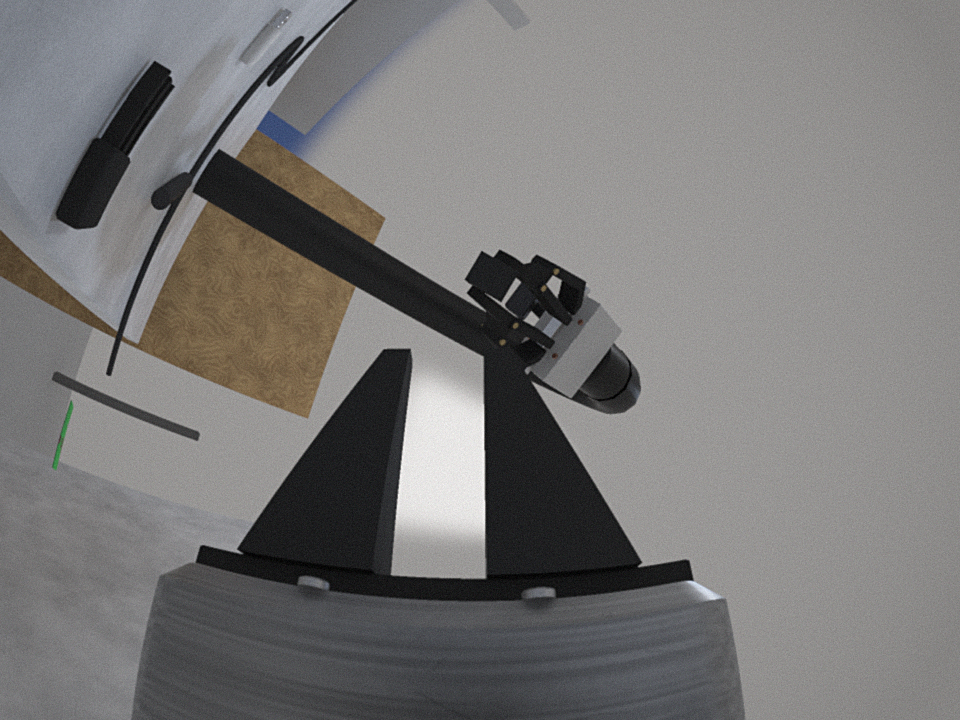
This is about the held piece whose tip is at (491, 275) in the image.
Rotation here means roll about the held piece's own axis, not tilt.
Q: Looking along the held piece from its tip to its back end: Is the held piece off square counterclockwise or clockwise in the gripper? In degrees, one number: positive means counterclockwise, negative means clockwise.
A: 6.4
